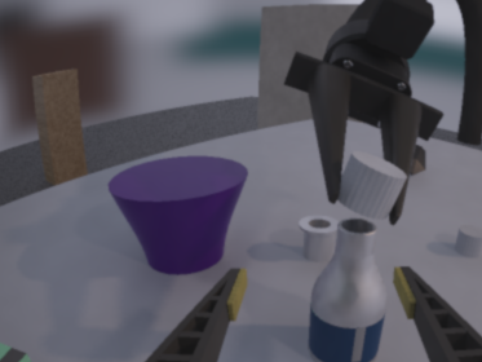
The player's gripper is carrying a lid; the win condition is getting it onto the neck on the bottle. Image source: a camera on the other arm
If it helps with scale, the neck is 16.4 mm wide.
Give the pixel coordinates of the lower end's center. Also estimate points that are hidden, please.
(361, 204)
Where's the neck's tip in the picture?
(357, 225)
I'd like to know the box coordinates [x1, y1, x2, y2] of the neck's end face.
[337, 217, 377, 234]
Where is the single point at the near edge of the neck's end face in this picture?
(356, 234)
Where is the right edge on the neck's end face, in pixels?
(377, 228)
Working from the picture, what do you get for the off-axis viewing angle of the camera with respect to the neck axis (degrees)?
66 degrees
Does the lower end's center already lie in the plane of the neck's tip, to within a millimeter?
no
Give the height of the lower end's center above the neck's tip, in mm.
11.2 mm
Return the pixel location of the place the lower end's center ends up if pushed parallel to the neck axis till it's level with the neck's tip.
(358, 230)
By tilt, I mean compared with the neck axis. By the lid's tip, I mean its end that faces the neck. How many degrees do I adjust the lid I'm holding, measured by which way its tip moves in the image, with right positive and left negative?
17°
